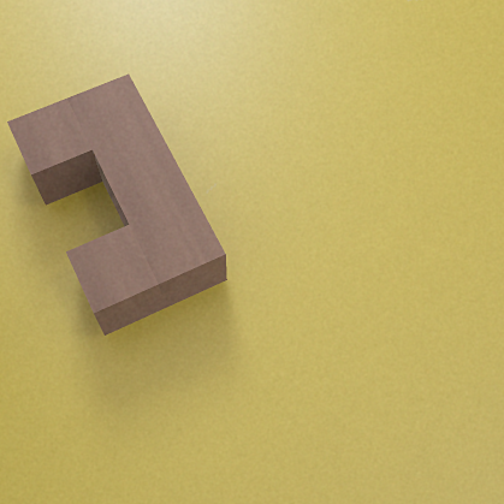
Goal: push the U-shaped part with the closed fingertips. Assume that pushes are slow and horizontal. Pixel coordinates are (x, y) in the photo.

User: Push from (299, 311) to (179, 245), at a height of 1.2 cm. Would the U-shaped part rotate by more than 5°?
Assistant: No.
